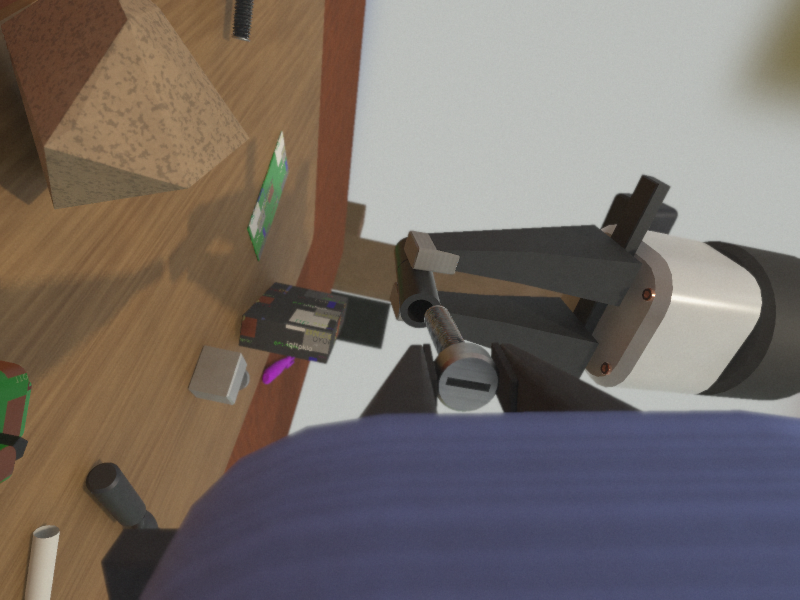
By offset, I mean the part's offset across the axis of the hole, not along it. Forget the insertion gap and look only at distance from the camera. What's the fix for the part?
Move it away from the camera.
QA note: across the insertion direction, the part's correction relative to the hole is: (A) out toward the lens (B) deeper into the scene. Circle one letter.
B
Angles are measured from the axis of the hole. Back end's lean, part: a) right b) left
a
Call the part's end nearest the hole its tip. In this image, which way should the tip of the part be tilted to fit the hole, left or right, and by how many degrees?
Right, 5.0 degrees
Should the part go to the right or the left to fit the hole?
It should go to the left.
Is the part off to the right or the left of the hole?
It's off to the right.
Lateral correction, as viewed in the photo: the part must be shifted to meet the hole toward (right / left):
Left
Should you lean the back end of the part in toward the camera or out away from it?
away
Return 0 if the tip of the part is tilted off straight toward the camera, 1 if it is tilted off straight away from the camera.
1
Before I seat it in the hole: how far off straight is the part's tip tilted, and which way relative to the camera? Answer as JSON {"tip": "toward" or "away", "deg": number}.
{"tip": "away", "deg": 9.6}
